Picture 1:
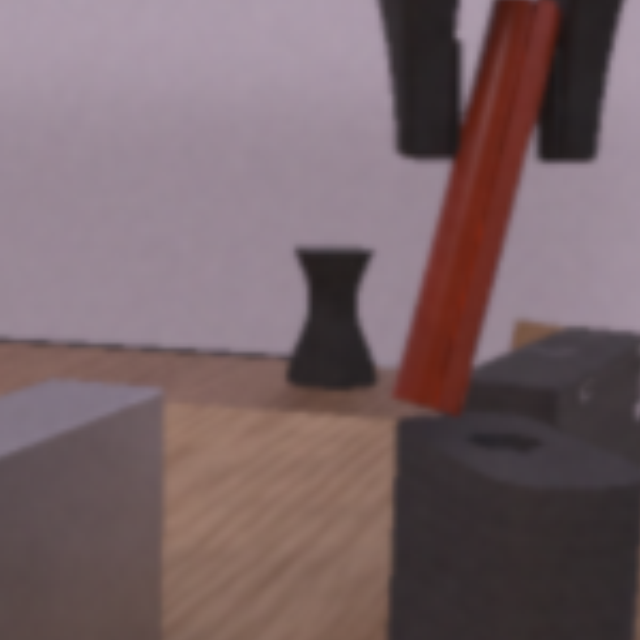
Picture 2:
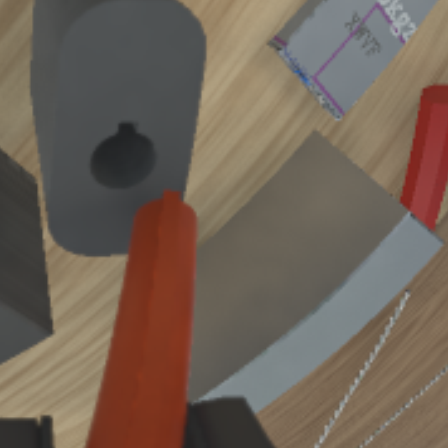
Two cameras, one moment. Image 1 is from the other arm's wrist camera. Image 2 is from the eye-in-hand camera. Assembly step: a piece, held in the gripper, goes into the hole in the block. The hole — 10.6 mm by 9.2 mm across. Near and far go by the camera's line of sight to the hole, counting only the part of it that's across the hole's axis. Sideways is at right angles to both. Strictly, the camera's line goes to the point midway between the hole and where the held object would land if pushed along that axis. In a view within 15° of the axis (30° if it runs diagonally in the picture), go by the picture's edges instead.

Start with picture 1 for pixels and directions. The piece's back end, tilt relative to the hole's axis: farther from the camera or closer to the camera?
Farther

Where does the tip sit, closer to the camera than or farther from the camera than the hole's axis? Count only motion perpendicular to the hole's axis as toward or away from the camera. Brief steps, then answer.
Picture 1: tip at (424, 407), hole at (504, 441)
Picture 2: tip at (165, 222), hole at (123, 161)
Let g be the gap along the axis, d the offset away from picture 1's camera, and s the offset to the right in picture 1
s ≈ -9.8 mm
In picture 1 it looks 3.5 mm out along the axis: 0.98 g + 0.21 d + 0.01 s = 3.5
In picture 2 it looks 2.1 mm across the axis (right is positive): -0.76 d - 0.66 s = 2.1
Solving: g = 2.4 mm, d = 5.7 mm
Answer: Farther

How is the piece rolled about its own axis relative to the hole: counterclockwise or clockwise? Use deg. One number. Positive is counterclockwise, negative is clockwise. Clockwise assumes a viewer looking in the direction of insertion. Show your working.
Across its tip, its midline runs from (393, 398) to (456, 416)
Matched to the hole, that would run from (393, 398) to (456, 416)
So it's rolled about 0°
Answer: 0
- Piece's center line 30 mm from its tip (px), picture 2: (141, 401)
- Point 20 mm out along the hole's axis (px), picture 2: (160, 251)
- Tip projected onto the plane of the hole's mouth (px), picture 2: (161, 212)
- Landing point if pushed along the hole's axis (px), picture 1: (424, 427)

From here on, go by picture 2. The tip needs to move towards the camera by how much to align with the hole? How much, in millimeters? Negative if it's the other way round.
11.2

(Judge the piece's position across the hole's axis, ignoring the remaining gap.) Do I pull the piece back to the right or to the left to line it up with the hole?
left

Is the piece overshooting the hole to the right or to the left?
right
